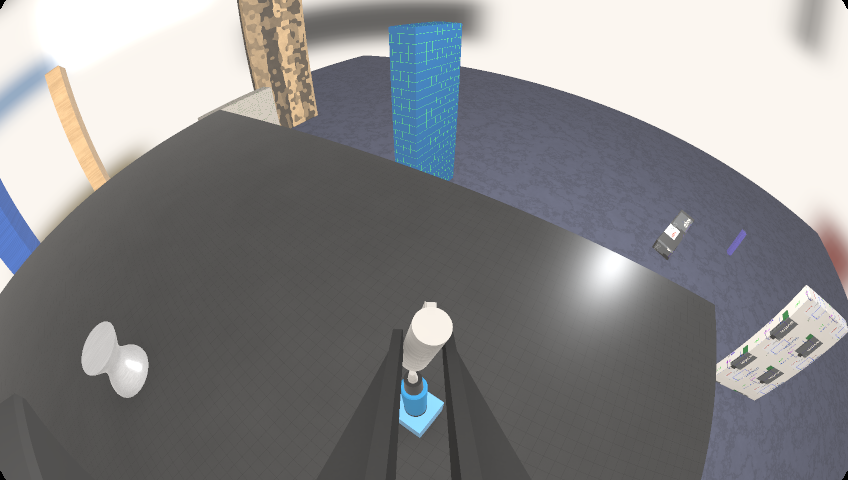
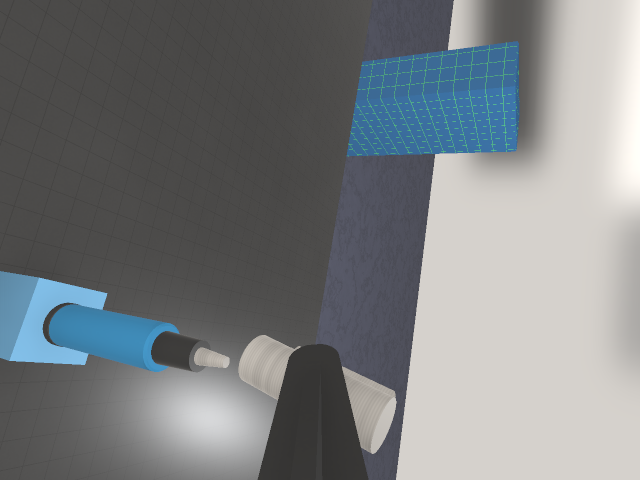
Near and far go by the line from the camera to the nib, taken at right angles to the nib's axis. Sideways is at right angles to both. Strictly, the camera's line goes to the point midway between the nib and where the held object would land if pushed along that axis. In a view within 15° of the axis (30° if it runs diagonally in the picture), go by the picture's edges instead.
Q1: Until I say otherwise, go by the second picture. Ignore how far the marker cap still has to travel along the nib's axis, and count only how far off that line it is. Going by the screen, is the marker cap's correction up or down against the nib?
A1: The correction is down on the screen.
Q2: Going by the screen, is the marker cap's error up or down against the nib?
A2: The error is up on the screen.
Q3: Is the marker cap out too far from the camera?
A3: Yes
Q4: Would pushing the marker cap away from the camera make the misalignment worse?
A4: Yes
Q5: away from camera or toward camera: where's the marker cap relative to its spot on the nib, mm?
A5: away from camera, 4 mm
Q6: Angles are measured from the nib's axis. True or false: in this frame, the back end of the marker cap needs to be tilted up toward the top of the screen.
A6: True
